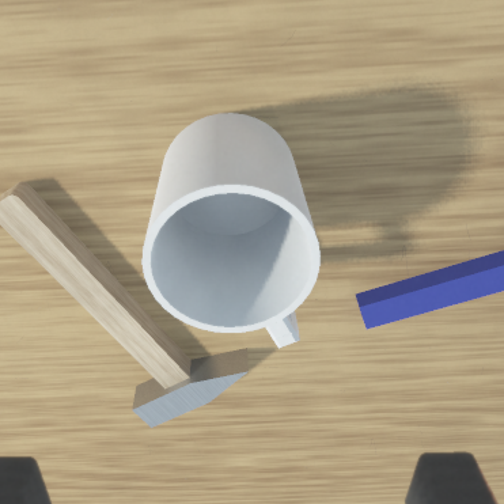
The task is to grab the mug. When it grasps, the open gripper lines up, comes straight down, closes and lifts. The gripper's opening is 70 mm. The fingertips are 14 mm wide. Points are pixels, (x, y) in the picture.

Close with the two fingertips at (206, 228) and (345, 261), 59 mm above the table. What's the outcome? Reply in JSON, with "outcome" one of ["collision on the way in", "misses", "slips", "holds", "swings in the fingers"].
{"outcome": "holds"}
